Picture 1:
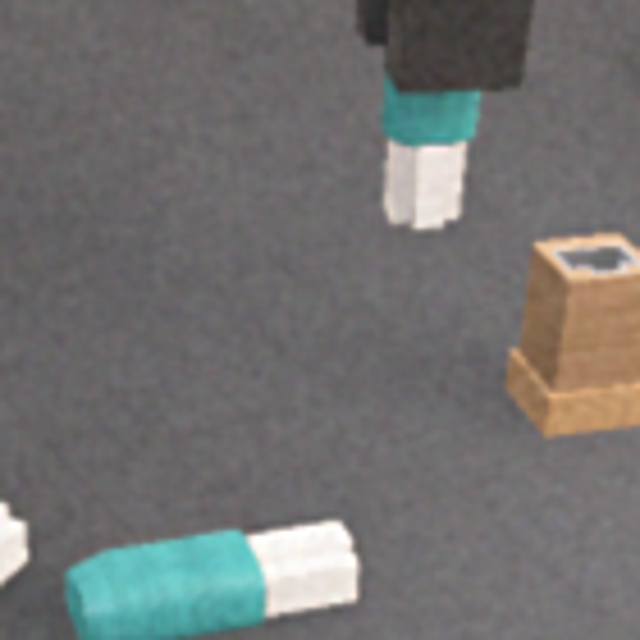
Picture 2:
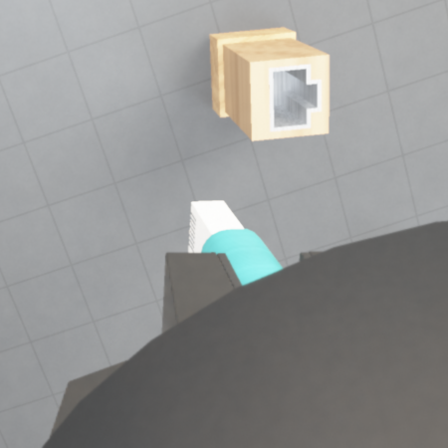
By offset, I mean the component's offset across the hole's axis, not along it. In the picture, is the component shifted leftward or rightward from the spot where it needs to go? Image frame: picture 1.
It's shifted leftward.
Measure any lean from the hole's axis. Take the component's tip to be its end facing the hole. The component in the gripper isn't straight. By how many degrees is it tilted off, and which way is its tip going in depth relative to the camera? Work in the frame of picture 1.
4.1°, tip away from the camera
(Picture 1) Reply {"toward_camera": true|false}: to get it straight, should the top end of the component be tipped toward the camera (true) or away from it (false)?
{"toward_camera": false}
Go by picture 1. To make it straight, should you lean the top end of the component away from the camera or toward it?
away
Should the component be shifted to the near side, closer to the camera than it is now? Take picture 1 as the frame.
Yes
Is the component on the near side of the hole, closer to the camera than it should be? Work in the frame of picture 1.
No
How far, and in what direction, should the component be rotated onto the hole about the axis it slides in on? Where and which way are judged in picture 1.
5.8 degrees counterclockwise
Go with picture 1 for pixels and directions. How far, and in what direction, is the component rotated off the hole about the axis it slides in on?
5.8 degrees clockwise
